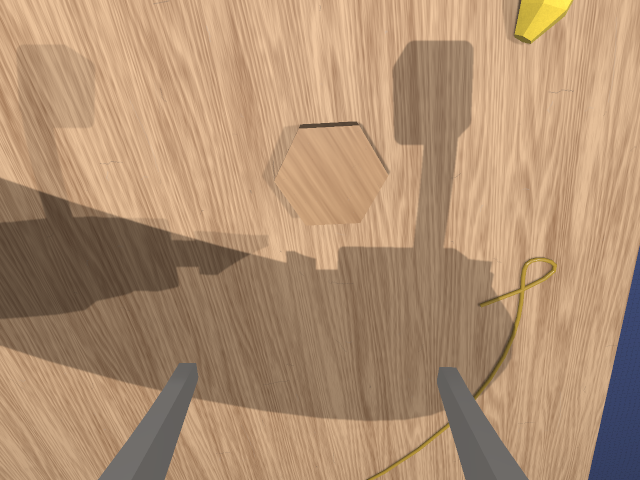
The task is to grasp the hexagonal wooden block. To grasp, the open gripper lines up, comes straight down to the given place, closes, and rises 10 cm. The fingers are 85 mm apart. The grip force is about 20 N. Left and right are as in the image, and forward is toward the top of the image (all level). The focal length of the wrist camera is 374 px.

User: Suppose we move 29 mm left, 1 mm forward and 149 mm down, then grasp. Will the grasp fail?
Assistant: Yes
